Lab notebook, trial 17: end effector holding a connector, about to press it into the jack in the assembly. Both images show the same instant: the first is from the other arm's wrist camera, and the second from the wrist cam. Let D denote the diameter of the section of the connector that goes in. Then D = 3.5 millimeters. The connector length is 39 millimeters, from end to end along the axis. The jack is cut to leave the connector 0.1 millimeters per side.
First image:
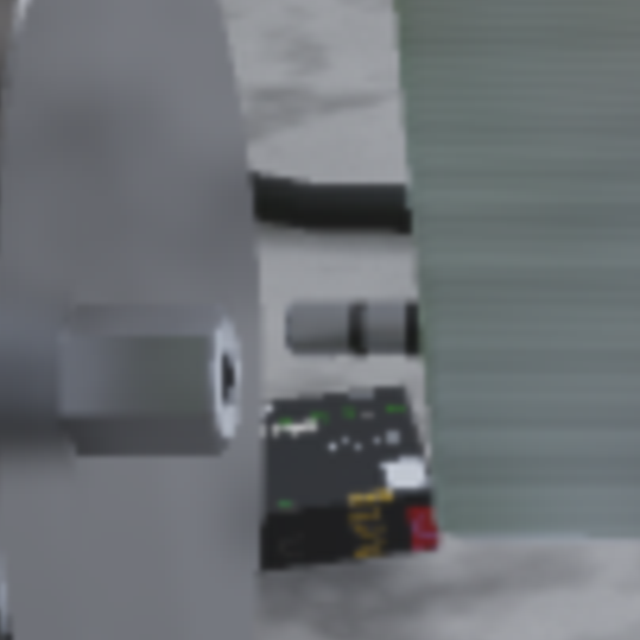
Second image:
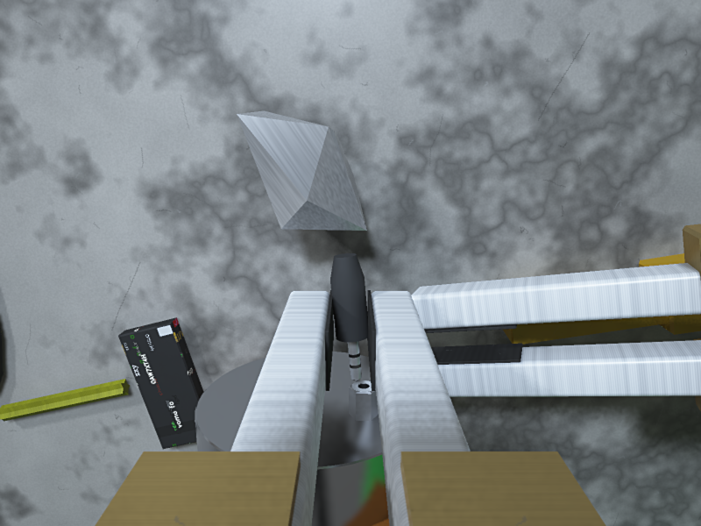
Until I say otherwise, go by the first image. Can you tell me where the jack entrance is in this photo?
(226, 379)
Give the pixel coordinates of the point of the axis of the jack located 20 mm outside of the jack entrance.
(540, 376)
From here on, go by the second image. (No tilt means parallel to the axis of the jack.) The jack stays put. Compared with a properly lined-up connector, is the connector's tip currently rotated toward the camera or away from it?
The tip is rotated 3° toward the camera.
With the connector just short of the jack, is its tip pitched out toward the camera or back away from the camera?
Out toward the camera
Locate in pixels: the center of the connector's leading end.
(356, 379)
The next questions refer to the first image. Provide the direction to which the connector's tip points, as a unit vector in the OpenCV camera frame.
[-1.00, -0.01, 0.09]
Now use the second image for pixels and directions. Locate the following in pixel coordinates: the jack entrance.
(363, 386)
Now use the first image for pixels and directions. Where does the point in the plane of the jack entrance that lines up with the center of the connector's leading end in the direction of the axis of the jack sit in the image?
(229, 329)
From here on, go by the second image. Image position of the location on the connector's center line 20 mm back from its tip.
(350, 317)
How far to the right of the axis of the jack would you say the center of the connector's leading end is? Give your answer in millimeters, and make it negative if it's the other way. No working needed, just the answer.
-2.2
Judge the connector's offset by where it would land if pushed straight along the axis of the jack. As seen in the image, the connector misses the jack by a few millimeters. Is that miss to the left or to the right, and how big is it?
To the left, 2.2 mm
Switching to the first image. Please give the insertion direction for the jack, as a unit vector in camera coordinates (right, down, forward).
[-0.98, -0.01, 0.20]
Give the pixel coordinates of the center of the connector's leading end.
(285, 328)
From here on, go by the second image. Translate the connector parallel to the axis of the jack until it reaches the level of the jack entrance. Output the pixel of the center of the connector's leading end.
(356, 389)
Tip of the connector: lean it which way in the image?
Left
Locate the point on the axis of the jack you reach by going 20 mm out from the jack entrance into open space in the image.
(364, 327)
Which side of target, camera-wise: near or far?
Near.
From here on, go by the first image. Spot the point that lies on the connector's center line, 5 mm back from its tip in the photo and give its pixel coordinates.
(363, 328)
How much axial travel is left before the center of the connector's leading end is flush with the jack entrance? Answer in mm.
3.7 mm
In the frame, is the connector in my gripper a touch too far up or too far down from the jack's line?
up
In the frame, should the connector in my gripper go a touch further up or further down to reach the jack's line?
down
